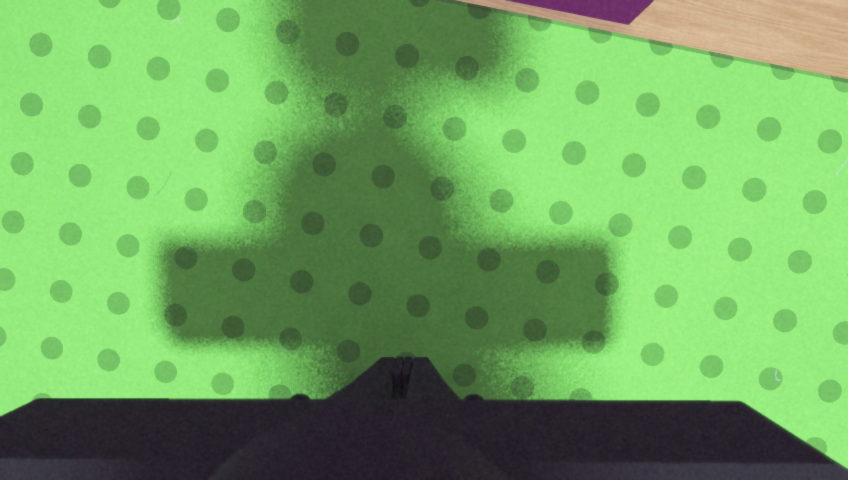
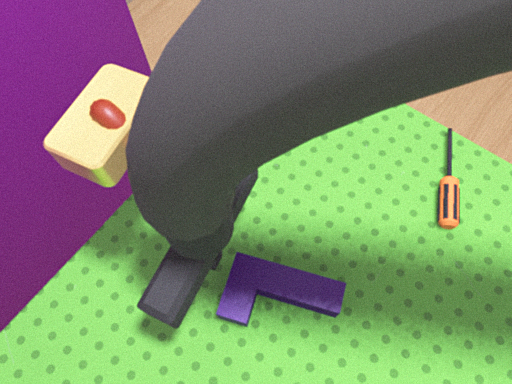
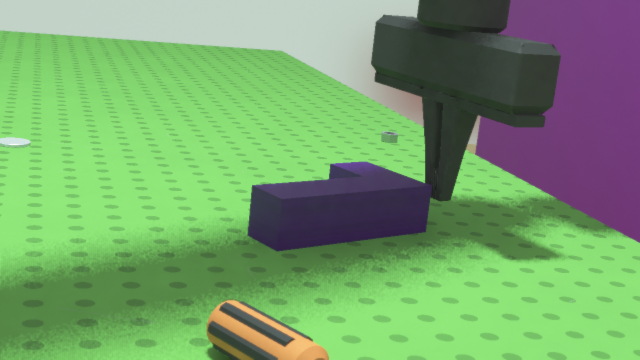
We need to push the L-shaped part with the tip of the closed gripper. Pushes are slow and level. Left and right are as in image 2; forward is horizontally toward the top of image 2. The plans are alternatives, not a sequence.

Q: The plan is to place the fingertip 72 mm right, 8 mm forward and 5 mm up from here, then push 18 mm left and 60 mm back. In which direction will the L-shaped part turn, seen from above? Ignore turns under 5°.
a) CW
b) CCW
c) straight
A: a

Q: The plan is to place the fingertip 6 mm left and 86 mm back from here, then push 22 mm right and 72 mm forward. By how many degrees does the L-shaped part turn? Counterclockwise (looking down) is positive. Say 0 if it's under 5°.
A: -30

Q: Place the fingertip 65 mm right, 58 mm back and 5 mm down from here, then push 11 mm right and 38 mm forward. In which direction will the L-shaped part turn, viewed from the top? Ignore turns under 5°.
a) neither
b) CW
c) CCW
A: c
